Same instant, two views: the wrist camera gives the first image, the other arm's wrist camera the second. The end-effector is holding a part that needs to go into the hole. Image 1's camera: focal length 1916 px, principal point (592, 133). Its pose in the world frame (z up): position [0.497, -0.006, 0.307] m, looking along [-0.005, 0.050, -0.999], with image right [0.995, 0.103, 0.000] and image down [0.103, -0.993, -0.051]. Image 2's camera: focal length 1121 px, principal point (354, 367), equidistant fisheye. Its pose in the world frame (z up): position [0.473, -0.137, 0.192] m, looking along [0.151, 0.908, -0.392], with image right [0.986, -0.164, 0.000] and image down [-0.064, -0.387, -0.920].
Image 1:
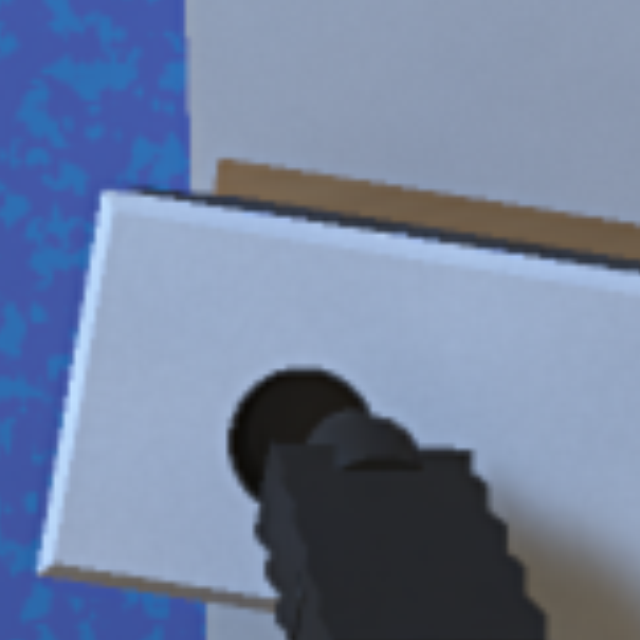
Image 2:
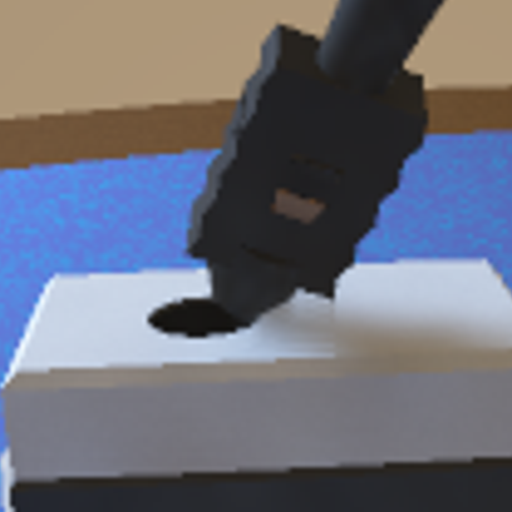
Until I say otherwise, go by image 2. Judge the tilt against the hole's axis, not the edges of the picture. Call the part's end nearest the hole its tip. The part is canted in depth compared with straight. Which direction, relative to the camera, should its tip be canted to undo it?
Toward the camera
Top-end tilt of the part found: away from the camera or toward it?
The top end is tilted 25° toward the camera.
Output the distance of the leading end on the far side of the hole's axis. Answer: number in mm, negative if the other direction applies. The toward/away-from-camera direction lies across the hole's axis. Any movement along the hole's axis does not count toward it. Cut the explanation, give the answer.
1
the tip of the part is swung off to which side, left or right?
left
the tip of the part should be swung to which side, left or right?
right
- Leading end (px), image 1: (348, 444)
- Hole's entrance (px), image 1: (302, 442)
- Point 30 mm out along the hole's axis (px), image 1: (232, 493)
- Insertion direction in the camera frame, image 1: [0.00, 0.05, 1.00]
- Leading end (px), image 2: (239, 295)
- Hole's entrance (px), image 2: (204, 316)
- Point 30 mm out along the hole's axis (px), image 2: (192, 29)
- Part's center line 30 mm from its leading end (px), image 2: (353, 69)
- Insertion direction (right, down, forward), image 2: [0.00, 0.92, 0.39]
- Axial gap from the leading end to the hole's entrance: 2 mm
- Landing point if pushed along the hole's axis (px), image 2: (240, 312)
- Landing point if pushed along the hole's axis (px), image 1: (350, 441)
